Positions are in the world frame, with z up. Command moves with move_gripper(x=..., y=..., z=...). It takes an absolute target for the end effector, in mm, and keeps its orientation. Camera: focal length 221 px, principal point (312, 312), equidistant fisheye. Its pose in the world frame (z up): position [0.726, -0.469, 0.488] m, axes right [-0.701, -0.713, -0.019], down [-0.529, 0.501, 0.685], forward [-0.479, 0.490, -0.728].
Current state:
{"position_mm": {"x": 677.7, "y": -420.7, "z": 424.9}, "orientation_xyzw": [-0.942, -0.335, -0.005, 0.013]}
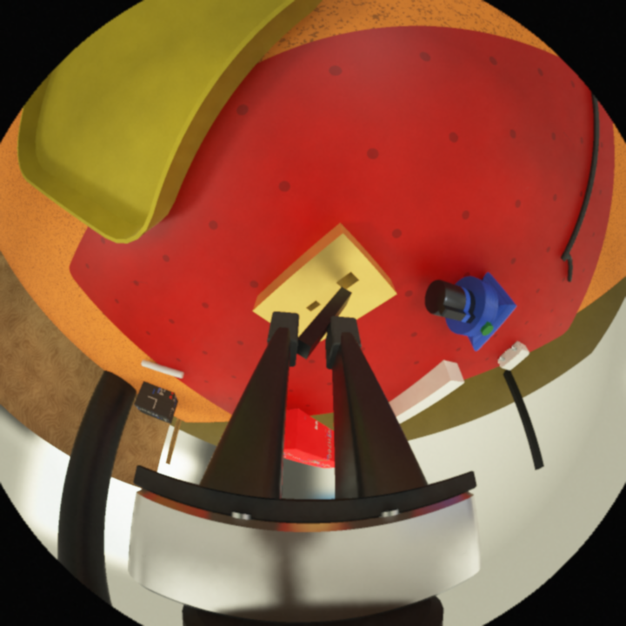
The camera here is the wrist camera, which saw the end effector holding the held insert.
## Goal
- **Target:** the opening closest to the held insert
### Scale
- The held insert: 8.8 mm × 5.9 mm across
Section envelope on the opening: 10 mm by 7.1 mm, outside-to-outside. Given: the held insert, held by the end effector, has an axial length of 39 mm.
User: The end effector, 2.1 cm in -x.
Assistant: move_gripper(x=656.7, y=-420.7, z=424.9)
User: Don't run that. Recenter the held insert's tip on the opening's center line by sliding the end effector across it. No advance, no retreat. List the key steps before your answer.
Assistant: Now at {"x": 677.7, "y": -420.7, "z": 424.9}
Move by {"x": 0.1, "y": -3.5, "z": 0.0}
x: 677.7 + 0.1 = 677.8
y: -420.7 - 3.5 = -424.2
z: 424.9 + 0.0 = 424.9
So: move_gripper(x=677.8, y=-424.2, z=424.9)
